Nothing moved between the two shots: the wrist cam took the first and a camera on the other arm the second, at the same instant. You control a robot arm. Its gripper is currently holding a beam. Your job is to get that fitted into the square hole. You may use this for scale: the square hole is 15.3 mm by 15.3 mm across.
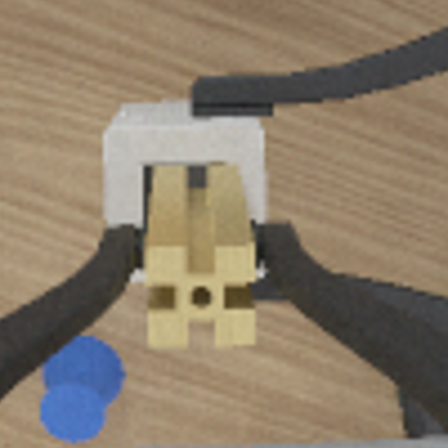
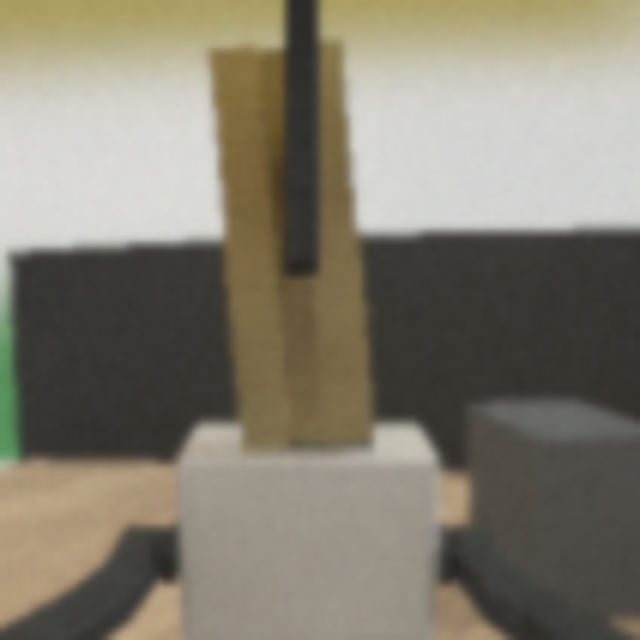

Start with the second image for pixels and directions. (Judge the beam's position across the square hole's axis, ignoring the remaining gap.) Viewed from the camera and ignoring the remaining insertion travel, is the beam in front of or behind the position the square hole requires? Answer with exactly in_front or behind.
in_front
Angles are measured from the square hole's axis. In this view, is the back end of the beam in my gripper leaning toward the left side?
Yes
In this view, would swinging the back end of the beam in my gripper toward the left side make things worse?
Yes
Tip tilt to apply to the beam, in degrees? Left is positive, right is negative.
+4.6°
